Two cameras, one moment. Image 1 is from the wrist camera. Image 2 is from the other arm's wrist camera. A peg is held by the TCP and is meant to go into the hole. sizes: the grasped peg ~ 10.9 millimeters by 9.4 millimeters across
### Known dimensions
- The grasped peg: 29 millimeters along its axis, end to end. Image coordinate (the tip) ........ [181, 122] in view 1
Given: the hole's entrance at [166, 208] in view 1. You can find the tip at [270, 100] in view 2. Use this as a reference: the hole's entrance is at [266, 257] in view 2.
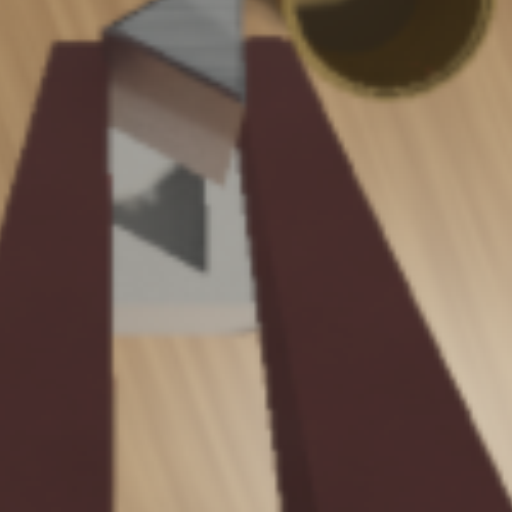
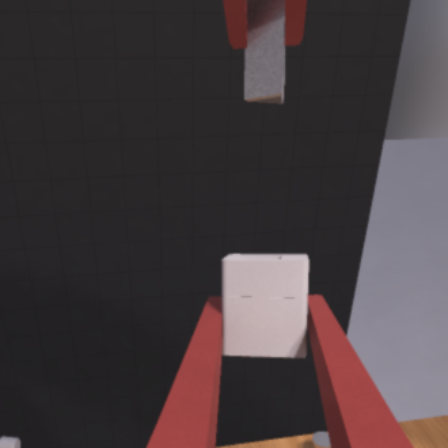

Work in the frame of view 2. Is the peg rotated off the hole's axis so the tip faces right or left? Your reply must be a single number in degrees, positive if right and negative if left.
0
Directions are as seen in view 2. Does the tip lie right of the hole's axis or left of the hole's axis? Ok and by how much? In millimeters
right, 0.3 mm
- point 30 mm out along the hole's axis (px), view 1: [174, 143]
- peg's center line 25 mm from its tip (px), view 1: [193, 40]
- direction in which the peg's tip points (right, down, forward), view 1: [0.08, 0.23, 0.97]
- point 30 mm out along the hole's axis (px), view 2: [268, 134]
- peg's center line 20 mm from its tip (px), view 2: [271, 9]
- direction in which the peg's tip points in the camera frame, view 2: [0.01, 0.98, 0.21]
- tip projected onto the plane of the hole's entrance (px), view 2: [267, 257]
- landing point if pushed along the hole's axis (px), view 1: [169, 208]
